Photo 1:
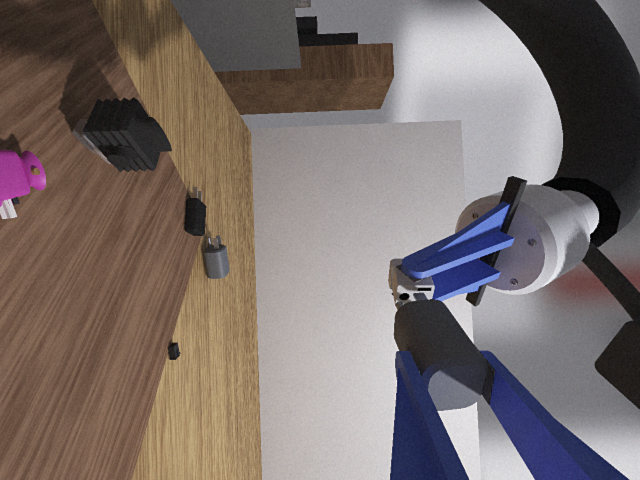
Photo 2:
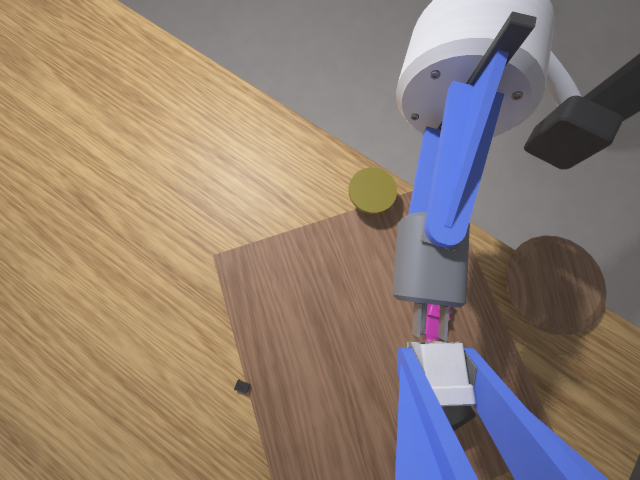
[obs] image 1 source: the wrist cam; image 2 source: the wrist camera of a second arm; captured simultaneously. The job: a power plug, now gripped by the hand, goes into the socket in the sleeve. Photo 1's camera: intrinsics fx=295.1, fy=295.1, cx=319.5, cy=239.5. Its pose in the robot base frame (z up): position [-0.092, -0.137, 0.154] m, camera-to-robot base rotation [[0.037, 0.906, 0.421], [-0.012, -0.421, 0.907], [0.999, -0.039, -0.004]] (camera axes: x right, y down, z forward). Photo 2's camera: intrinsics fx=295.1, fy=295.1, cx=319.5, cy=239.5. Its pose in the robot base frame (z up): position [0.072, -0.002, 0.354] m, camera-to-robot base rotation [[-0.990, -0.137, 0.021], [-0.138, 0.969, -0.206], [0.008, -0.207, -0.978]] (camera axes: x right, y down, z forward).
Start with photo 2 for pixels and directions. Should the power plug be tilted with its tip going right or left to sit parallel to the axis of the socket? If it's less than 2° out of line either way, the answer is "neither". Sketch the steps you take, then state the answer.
Tip at [424, 336]
30 mm back along its center line: [428, 274]
If it were straight, that would be at [417, 274]
The difference has a component of 11.4 px right
At about 2.08 px/mm, that's 11.4 / 2.08 = 5.5 mm
Its rear end leans asin(5.5 / 30) = 11° that way, so its tip points left
Answer: Right

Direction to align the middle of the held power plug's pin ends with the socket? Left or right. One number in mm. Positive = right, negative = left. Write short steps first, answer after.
Tip at [424, 336], socket at [433, 342]
Gap along the axis ≈ 2.9 mm
Pushed straight in, it lands at [425, 342]
Its miss has a component of 7.5 px left
Scale that way ≈ 2.22 px/mm
Offset = 7.5 / 2.22 = 3.4 mm
Answer: 3.4

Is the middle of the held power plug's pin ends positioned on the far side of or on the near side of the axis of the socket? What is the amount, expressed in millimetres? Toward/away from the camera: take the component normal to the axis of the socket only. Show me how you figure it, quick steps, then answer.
Photo 2: tip at [424, 336], socket at [433, 342]
Photo 1: tip at [408, 302], socket at [414, 296]
Let g be the gap along the axis, d the offset away from photo 2's camera, and s the offset to the right in photo 2
s ≈ -3.4 mm
In photo 2 it looks 3.0 mm out along the axis: 1.0 g + 0.05 d = 3.0
In photo 1 it looks -4.1 mm across the axis (right is positive): -0.79 d + 0.62 s = -4.1
Solving: g = 2.9 mm, d = 2.5 mm
Answer: 2.5 mm to the far side
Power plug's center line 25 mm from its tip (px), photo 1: [425, 332]
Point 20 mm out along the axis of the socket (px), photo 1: [421, 323]
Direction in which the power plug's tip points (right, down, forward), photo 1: [-0.07, -0.44, 0.90]
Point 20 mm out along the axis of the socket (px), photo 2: [427, 299]
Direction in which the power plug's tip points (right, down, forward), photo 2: [-0.12, 0.98, -0.15]
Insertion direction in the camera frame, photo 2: [0.03, 0.96, -0.29]
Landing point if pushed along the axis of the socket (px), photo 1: [407, 299]
